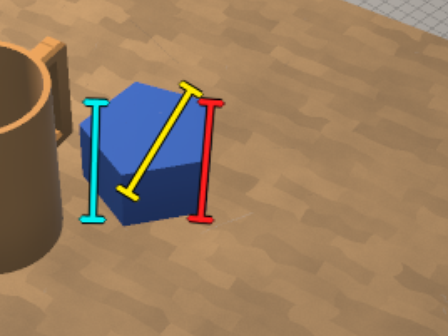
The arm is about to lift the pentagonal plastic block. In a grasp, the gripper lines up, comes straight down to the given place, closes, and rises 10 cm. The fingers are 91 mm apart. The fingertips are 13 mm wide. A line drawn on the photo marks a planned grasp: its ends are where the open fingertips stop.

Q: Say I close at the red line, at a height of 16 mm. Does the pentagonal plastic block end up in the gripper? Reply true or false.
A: true
